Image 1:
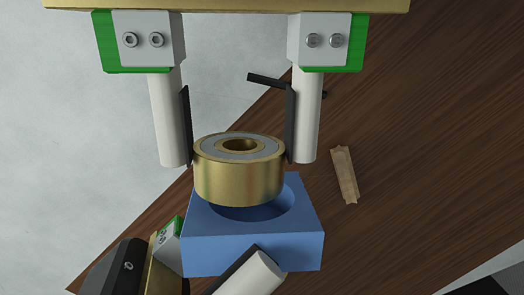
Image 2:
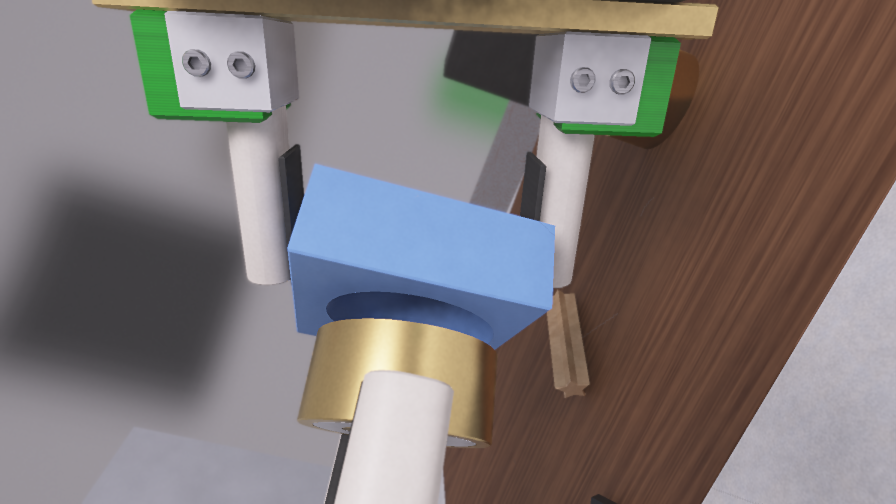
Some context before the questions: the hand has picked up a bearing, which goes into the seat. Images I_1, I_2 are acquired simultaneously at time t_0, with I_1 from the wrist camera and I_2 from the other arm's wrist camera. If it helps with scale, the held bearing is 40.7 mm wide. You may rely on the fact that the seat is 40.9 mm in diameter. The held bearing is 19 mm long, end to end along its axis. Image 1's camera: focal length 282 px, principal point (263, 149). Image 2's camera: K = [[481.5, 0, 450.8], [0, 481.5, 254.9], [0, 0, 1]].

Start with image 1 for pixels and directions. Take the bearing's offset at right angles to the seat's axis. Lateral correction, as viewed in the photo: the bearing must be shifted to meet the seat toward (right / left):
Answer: Right
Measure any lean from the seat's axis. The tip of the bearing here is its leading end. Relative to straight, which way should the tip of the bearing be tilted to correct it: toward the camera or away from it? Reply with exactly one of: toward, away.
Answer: away
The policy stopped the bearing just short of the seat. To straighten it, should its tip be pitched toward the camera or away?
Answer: Its tip should be pitched away from the camera.
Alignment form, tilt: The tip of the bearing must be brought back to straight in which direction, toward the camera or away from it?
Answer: The tip must be brought back 2° away from the camera.
